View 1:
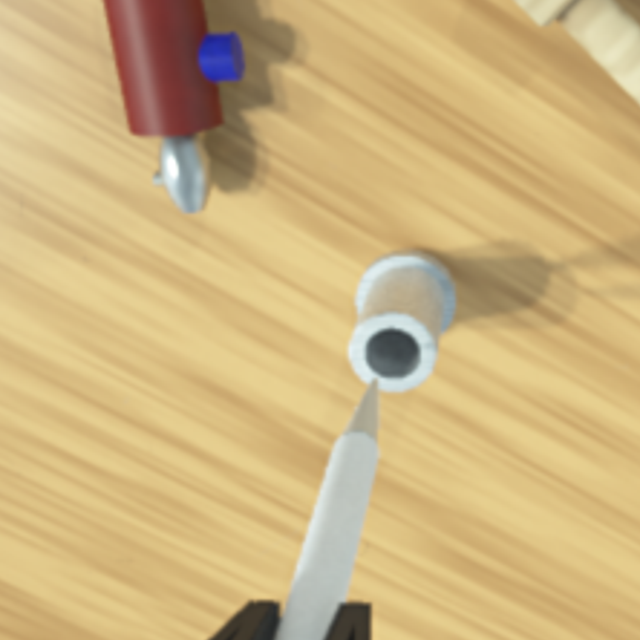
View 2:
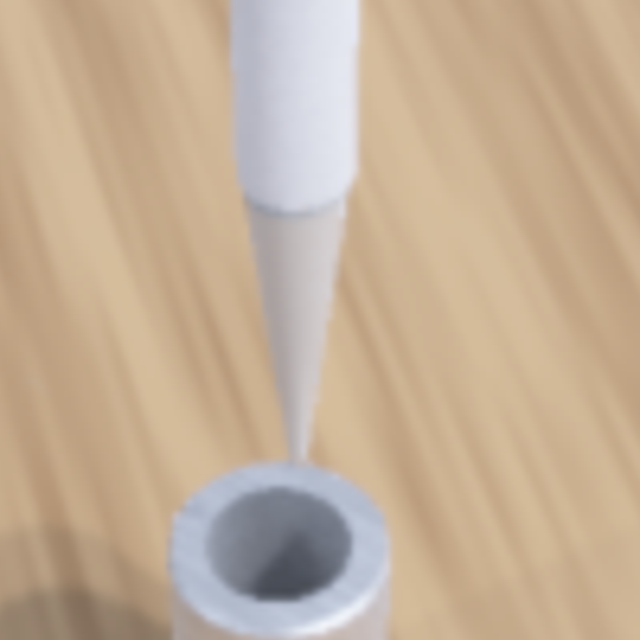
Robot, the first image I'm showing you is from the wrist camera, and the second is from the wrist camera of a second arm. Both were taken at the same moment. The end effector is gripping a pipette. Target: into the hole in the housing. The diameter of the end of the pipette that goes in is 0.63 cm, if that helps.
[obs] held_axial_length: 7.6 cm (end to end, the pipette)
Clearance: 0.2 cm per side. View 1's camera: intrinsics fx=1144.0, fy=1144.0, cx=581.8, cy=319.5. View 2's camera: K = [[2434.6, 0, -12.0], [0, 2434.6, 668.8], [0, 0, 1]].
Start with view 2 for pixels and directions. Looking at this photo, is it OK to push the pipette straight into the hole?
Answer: Yes. It's lined up and straight, so guide it straight in.
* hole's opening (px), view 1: x=392, y=354
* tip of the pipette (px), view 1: x=375, y=380
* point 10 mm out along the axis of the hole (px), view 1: x=386, y=377
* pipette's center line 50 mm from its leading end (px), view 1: x=331, y=544
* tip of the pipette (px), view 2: x=297, y=453
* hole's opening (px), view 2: x=278, y=544
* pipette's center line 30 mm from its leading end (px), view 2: x=294, y=104
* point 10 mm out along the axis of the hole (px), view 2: x=277, y=450
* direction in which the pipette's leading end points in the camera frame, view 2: [0.11, 0.58, 0.81]
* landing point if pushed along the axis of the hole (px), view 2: x=298, y=557
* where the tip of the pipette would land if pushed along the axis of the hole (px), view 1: x=382, y=354
